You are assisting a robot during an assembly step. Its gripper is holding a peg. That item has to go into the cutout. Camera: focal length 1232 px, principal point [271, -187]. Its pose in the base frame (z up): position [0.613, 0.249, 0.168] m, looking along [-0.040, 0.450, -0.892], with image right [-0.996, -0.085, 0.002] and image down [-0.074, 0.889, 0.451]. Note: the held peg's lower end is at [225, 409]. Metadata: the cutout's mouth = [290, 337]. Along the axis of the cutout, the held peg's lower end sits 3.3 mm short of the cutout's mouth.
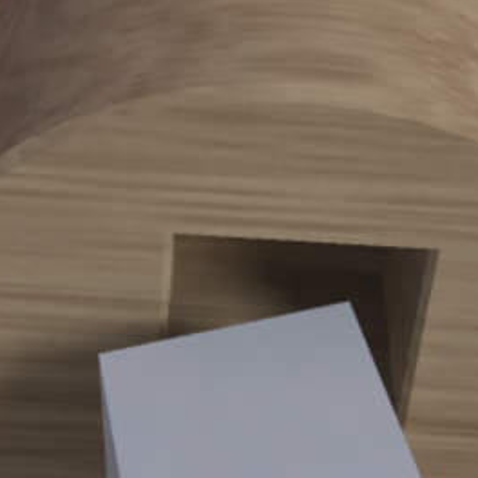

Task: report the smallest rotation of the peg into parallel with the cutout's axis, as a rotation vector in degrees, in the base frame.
[-1, 15, 0]
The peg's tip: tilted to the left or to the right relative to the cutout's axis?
left
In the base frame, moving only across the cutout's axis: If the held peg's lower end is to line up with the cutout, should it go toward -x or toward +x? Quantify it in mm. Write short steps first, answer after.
Move to the right ≈ 6.5 mm, along [-1.00, -0.07, 0.00]
Move further from the camera ≈ -6.6 mm, along [-0.07, 1.00, 0.00]
x: 6.5 × -1.0 + -6.6 × -0.07 = -6.0 mm
So: -x, 6.0 mm
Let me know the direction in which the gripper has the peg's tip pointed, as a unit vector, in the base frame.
[0.26, 0.02, -0.97]
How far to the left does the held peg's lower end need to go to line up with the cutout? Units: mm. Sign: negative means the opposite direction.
-6.5
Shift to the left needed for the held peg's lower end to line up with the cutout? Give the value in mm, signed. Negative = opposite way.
-6.5
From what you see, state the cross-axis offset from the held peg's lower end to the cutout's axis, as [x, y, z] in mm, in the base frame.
[-6.0, -7.1, 0.0]
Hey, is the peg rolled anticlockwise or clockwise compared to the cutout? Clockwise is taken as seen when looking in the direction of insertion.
anticlockwise
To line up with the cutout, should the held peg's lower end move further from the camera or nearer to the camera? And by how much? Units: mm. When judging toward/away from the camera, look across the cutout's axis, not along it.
nearer, 6.6 mm
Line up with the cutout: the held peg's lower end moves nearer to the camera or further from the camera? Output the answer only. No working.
nearer
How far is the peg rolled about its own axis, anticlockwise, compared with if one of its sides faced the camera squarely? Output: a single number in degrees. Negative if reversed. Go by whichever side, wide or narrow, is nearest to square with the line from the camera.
-10
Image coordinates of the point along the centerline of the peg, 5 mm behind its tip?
[237, 452]
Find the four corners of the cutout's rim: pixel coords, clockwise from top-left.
[172, 239], [430, 254], [396, 426], [161, 413]
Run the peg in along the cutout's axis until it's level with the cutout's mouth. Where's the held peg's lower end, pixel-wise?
[226, 381]
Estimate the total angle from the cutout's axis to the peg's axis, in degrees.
15°
